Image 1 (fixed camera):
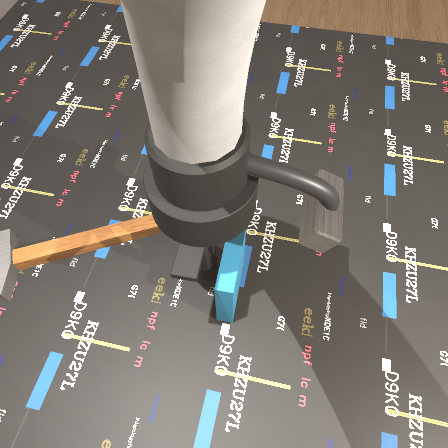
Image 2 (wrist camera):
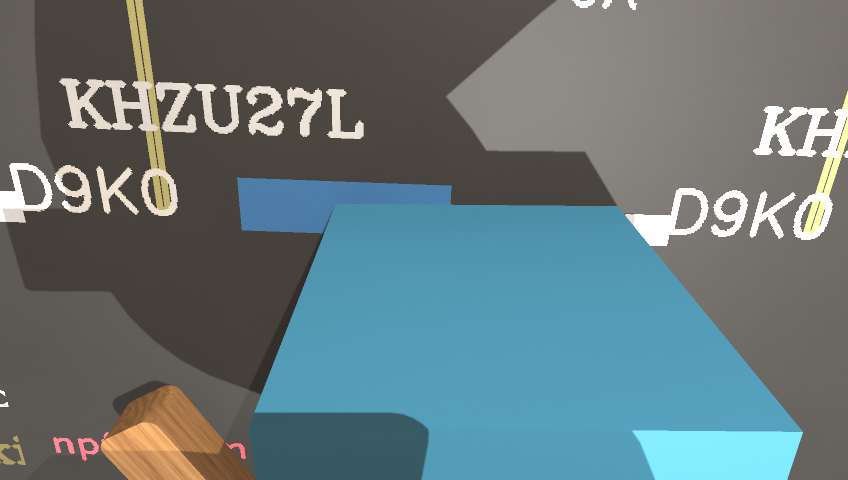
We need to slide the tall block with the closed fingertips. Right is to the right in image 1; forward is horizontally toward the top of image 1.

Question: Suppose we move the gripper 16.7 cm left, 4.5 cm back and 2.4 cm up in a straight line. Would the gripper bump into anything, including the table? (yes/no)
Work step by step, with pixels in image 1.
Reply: Path of the gripper's tip: (210, 272) to (35, 304)
Height above the table: 0.9 cm to 3.4 cm
Nothing is in the way.
Answer: no
